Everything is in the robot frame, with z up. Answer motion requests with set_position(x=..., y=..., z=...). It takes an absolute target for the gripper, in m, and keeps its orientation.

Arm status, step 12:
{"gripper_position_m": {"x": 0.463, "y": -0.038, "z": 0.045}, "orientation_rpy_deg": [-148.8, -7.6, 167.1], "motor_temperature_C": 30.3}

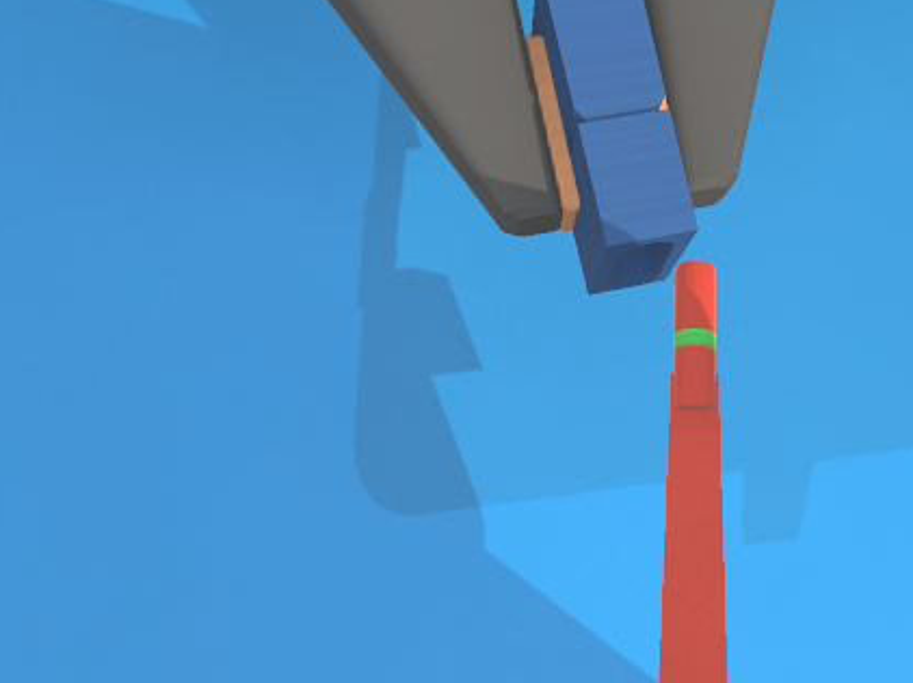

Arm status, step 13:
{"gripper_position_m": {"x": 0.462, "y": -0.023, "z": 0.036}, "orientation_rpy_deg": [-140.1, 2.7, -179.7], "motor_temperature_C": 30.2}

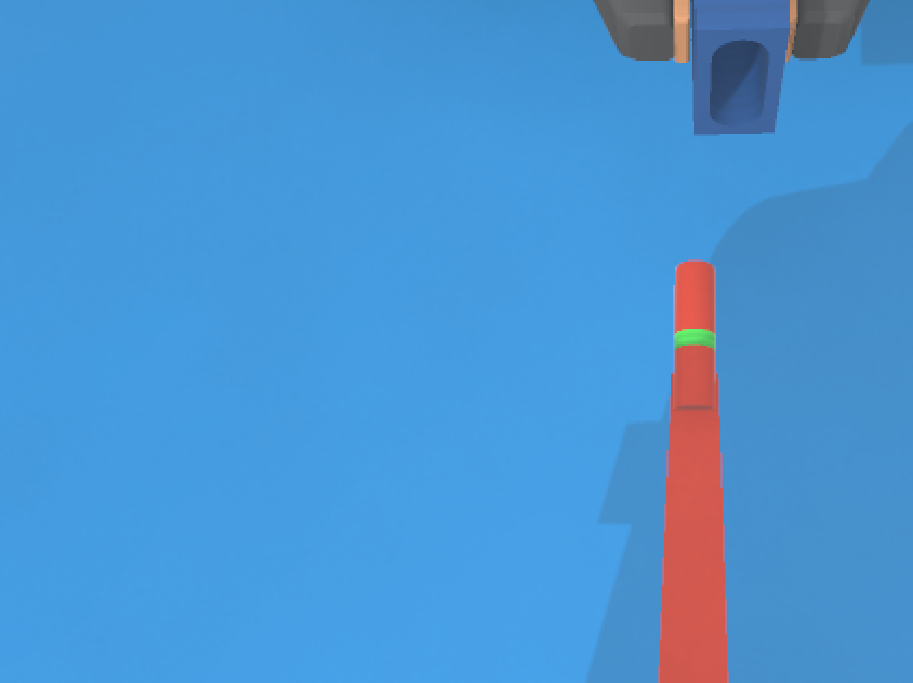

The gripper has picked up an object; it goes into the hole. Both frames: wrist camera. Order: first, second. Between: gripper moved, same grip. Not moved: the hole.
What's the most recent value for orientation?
[-140.1, 2.7, -179.7]
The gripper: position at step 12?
{"x": 0.463, "y": -0.038, "z": 0.045}
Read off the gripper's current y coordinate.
-0.023 m
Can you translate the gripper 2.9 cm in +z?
set_position(x=0.462, y=-0.023, z=0.065)
